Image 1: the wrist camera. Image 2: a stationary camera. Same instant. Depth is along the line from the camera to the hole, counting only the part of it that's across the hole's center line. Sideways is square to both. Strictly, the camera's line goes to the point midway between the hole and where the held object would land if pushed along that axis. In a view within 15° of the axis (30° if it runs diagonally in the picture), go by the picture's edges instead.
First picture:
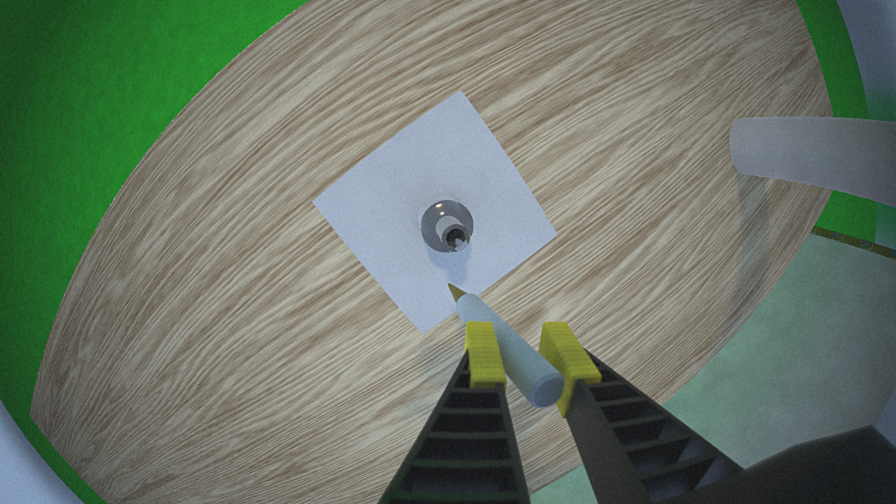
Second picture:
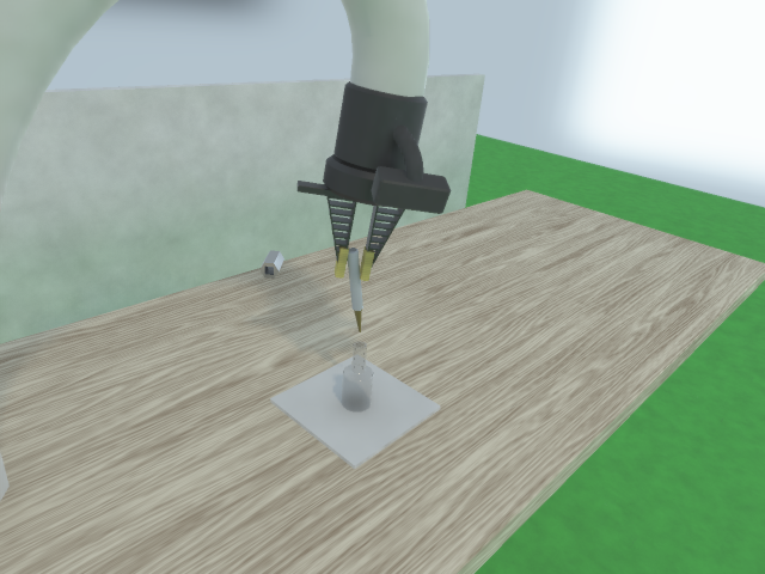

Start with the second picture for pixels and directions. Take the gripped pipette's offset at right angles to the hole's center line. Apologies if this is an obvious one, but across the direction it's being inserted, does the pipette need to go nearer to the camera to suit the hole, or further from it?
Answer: nearer
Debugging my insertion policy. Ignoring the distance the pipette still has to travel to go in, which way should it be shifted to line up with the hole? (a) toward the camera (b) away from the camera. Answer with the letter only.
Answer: a
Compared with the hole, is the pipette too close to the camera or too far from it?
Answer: Too far
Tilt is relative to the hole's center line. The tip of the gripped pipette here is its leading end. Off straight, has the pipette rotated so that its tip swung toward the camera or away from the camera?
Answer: Away from the camera
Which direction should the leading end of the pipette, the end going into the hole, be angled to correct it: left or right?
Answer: left
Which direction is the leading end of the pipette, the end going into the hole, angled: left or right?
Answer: right
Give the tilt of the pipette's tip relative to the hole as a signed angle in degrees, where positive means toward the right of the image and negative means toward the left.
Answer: +8°
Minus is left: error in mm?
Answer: -1 mm
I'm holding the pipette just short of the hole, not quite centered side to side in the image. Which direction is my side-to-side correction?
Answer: Rightward.
